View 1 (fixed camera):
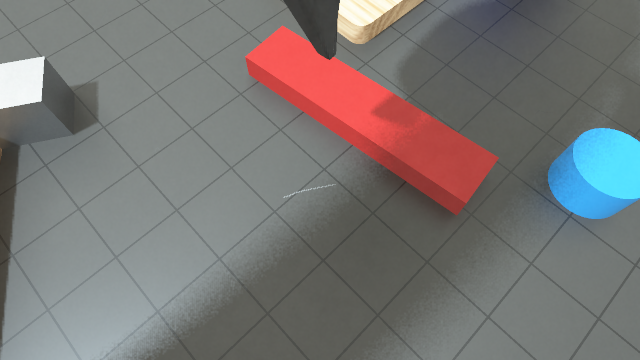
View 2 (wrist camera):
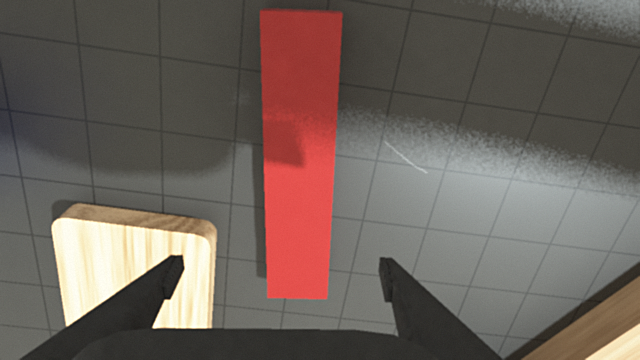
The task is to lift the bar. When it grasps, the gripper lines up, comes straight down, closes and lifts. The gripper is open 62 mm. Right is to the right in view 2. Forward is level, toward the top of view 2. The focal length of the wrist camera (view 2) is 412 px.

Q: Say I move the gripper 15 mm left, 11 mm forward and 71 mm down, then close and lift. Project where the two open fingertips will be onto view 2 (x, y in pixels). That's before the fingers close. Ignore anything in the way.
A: (193, 147) and (327, 149)

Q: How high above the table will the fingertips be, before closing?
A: 1 mm

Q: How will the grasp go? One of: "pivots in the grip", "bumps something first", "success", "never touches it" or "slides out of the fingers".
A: bumps something first
